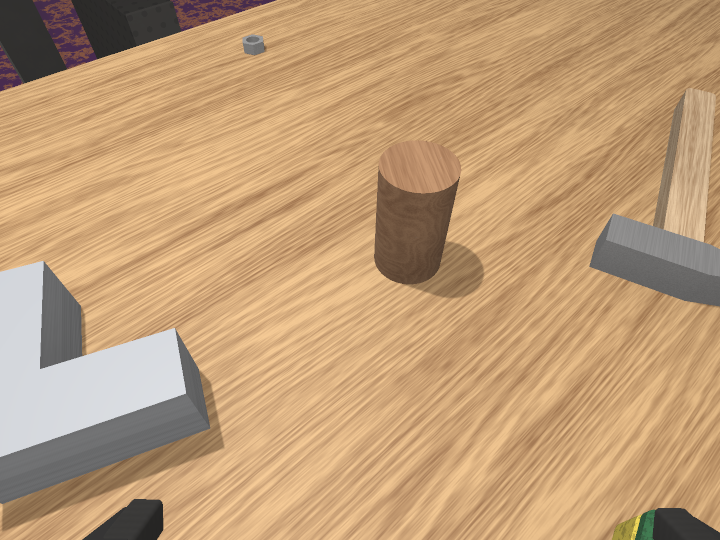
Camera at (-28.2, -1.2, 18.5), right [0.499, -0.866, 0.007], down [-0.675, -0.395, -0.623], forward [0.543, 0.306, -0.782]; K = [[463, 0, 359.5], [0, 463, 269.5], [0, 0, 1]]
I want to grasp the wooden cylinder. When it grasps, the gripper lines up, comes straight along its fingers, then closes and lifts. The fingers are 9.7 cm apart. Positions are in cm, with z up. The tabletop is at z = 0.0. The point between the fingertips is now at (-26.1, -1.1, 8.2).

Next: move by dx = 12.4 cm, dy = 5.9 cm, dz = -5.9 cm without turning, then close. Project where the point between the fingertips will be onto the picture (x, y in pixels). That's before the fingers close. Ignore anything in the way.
(400, 226)

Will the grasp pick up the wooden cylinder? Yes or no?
Yes
